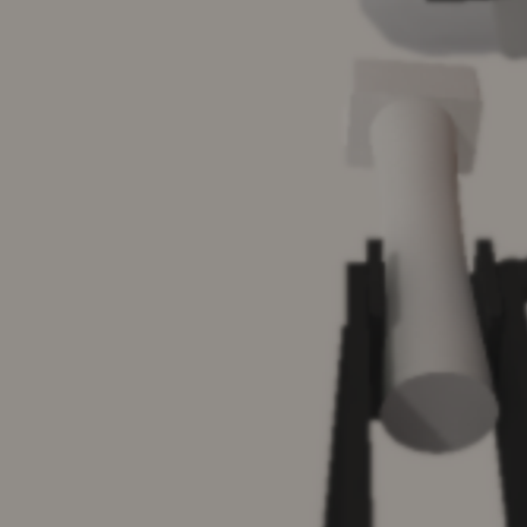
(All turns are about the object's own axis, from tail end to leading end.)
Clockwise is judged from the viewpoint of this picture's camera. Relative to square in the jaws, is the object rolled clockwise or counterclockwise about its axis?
clockwise
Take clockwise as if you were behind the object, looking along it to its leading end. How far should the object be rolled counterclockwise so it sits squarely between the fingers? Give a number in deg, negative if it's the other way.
4.2
